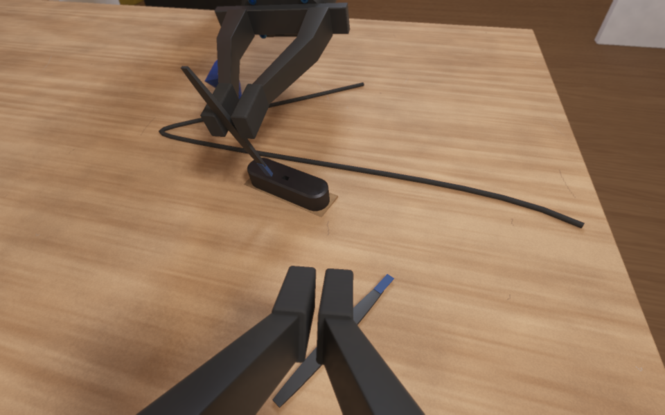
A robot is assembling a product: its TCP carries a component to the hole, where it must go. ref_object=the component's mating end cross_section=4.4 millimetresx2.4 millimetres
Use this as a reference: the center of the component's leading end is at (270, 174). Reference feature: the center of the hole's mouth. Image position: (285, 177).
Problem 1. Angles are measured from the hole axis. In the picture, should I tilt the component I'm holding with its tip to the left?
Yes
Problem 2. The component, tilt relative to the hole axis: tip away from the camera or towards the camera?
Away
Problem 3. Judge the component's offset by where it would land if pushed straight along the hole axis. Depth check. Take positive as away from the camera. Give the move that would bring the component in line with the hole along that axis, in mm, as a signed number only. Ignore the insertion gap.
+1.4
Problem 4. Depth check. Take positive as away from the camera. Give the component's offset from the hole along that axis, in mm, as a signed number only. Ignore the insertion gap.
-1.4
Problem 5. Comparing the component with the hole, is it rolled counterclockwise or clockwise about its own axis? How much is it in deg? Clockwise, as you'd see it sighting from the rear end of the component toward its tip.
Can't tell exactly from this view: somewhere between 14.0° clockwise and 33.0° counterclockwise. I'd look again from closer, or from another side.
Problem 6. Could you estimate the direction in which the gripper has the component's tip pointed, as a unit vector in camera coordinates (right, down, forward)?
[0.35, 0.51, 0.78]
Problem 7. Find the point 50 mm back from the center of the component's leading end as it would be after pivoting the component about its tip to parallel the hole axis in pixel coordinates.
(250, 102)
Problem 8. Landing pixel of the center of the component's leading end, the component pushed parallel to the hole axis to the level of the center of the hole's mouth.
(272, 182)
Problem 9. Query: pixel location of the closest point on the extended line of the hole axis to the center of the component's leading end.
(283, 169)
